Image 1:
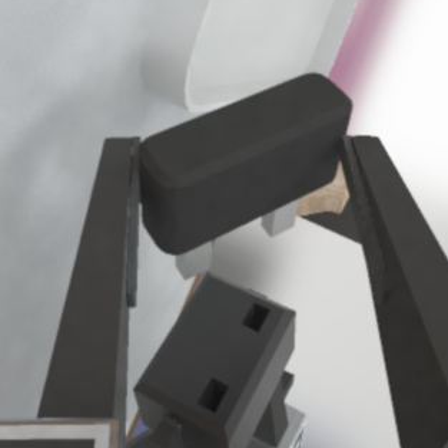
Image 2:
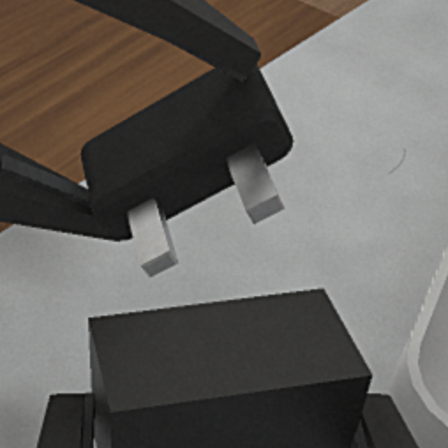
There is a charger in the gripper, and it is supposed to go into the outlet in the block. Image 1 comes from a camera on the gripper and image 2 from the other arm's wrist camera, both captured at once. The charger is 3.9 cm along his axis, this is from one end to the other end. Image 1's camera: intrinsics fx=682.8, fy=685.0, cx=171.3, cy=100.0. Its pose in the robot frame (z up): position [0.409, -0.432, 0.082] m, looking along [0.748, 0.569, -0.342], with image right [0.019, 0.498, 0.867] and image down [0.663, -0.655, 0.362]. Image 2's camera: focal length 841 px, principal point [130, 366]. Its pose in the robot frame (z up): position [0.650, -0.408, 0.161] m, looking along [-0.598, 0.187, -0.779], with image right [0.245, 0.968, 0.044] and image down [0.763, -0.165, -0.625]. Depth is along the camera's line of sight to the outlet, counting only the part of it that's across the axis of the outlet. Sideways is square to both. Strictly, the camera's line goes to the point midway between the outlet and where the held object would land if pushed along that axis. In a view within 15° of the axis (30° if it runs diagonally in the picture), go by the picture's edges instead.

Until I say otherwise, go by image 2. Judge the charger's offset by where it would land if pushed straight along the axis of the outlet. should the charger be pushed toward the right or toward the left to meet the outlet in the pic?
toward the left
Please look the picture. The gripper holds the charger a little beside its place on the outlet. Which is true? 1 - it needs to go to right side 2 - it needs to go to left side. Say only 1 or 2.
2
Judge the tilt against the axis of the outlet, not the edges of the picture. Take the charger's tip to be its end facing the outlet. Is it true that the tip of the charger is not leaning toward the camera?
Yes
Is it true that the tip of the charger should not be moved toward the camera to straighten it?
No
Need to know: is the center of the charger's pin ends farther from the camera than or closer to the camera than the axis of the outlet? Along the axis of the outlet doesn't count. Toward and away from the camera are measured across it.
farther
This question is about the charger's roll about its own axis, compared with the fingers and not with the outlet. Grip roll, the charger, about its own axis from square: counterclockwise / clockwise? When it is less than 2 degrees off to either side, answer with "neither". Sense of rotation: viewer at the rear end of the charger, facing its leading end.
counterclockwise
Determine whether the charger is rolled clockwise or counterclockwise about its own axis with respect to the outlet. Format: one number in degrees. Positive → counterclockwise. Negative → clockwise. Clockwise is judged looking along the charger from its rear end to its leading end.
-29.7
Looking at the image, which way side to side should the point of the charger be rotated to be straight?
Right
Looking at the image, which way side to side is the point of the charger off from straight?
Left
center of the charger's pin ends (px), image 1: [236, 247]
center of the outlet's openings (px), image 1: [235, 354]
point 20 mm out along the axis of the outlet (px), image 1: [232, 308]
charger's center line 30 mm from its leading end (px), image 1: [245, 155]
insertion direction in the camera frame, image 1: [0.10, 0.74, 0.66]
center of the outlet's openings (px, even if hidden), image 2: [201, 331]
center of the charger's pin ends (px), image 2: [212, 239]
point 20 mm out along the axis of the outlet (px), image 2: [172, 255]
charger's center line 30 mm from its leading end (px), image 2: [179, 144]
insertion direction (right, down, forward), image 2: [0.19, 0.69, -0.70]
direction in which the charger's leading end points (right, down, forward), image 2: [0.16, 0.75, -0.64]
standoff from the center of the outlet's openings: 28 mm
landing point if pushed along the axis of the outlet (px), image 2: [256, 340]
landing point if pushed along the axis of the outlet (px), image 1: [240, 315]
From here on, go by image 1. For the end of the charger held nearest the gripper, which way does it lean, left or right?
right
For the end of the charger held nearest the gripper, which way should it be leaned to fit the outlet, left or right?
left
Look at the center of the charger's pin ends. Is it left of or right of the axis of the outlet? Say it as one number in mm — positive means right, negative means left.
2
